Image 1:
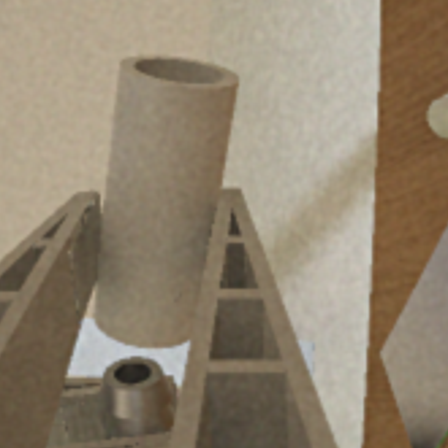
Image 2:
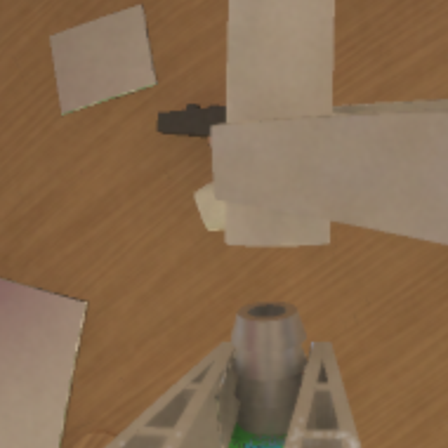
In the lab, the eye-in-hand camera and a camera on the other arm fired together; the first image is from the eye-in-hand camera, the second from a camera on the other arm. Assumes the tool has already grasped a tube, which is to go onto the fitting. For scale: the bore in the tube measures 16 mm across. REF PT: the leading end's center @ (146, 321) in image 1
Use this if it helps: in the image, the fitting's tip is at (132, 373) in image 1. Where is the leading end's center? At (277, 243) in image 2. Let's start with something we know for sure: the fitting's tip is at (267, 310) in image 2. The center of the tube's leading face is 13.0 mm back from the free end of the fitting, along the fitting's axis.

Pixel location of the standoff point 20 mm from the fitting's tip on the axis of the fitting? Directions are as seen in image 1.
(122, 287)
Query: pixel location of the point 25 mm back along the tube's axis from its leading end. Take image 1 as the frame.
(161, 203)
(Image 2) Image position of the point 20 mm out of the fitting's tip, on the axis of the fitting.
(262, 212)
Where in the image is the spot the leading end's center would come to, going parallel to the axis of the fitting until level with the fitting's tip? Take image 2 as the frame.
(280, 304)
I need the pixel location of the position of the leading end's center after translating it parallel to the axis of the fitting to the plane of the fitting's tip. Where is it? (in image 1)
(152, 375)
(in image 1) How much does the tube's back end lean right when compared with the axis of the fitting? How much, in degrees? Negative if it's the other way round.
11
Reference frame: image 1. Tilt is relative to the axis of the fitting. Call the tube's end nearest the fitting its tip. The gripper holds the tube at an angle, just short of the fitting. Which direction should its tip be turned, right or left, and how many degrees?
Right, 11 degrees
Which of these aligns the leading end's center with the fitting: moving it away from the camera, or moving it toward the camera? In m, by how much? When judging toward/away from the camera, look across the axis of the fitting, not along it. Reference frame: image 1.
0.002 m away
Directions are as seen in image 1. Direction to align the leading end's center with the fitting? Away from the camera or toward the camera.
Away
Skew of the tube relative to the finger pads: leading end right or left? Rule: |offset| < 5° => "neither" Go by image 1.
Left
